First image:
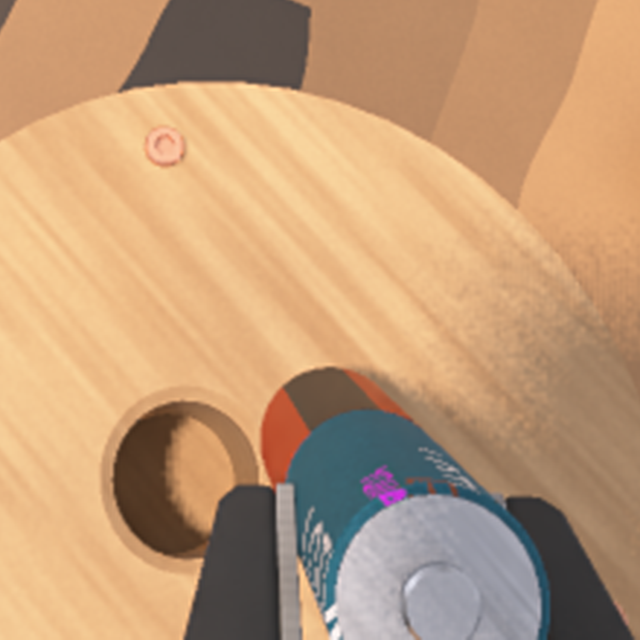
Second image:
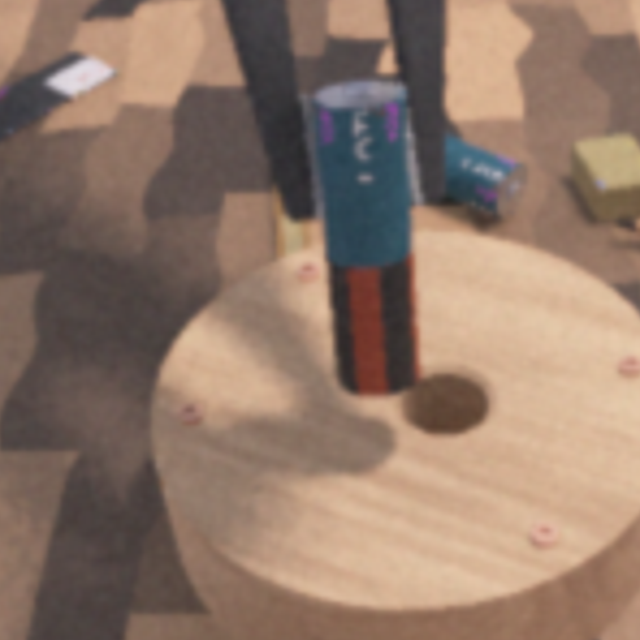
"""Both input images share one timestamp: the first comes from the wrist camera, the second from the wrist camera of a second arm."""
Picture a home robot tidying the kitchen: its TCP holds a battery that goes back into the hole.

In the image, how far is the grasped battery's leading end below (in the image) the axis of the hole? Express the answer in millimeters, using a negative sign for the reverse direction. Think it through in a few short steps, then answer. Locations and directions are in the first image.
Leading end at (331, 440), hole at (187, 478)
Gap along the axis ≈ 13.2 mm
Pushed straight in, it lands at (307, 446)
Its miss has a component of 31.7 px up in the image
Scale that way ≈ 9.93 px/mm
Offset = 31.7 / 9.93 = 3.2 mm
Answer: -3.2

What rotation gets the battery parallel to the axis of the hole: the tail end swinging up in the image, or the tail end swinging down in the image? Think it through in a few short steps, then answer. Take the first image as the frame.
Leading end at (331, 440)
50 mm back along its center line: (438, 602)
If it were straight, that would be at (480, 402)
The difference has a component of 200.1 px down in the image
At about 16.94 px/mm, that's 200.1 / 16.94 = 11.8 mm
Its tail end leans asin(11.8 / 50) = 14° that way, so its leading end points up in the image
Answer: up

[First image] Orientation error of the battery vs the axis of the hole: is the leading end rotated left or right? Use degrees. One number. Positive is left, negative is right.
-4
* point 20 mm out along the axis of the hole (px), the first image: (208, 473)
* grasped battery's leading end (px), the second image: (378, 378)
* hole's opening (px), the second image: (444, 398)
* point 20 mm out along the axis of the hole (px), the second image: (442, 315)
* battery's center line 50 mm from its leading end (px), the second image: (358, 94)
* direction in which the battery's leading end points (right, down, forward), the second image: [0.01, 0.90, 0.45]
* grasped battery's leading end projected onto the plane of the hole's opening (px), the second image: (382, 431)

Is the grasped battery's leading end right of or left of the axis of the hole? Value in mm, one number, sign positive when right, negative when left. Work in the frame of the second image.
-11.2

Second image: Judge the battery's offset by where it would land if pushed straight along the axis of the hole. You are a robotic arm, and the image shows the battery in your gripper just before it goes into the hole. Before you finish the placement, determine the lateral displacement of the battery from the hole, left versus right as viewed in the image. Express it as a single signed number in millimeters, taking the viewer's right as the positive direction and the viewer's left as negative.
-11.2 mm
